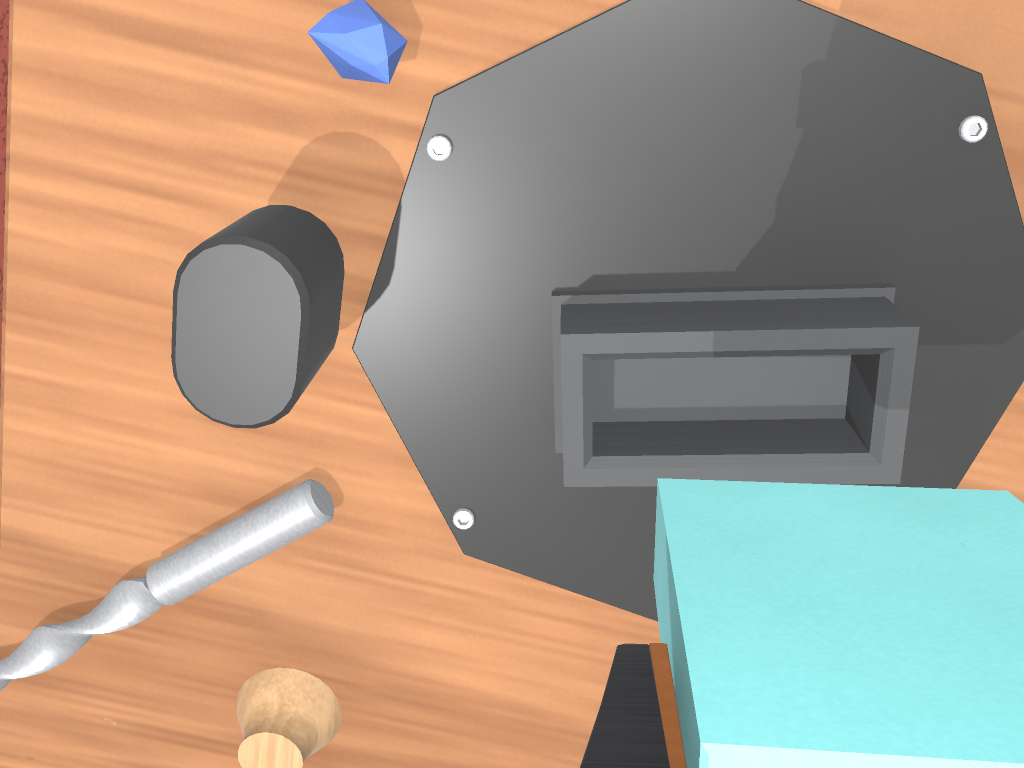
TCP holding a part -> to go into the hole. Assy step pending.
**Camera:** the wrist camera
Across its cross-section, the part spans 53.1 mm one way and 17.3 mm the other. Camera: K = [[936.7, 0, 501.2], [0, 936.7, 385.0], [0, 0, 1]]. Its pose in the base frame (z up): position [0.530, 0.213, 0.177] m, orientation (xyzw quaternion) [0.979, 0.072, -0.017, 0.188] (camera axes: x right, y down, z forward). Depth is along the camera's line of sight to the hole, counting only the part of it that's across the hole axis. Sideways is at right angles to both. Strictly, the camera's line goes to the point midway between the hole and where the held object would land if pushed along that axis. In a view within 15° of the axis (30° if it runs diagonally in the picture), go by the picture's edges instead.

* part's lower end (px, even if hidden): (823, 534)
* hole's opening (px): (733, 410)
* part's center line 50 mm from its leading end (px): (927, 705)
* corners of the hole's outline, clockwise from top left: (592, 363), (883, 357), (872, 457), (592, 460)
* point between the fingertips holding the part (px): (906, 666)
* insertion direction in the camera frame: [0.06, -0.37, 0.93]
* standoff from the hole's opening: 47.1 mm
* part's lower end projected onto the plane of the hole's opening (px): (764, 417)
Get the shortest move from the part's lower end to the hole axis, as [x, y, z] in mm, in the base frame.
[-6.5, 0.5, 0.0]
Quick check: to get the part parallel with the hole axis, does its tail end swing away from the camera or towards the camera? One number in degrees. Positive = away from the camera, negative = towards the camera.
10
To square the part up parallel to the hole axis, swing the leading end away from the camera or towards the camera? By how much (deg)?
towards, 10°
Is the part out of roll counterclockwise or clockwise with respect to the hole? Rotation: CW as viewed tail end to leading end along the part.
clockwise
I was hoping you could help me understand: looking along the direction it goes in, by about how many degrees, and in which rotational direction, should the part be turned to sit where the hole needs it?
2° counterclockwise
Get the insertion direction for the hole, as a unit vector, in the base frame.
[0.00, 0.00, -1.00]
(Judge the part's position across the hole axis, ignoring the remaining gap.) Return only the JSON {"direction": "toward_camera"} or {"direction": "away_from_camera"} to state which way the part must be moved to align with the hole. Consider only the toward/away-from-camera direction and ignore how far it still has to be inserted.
{"direction": "toward_camera"}
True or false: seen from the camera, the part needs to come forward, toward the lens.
True
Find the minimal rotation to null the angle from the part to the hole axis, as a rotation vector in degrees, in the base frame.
[9, 4, 0]
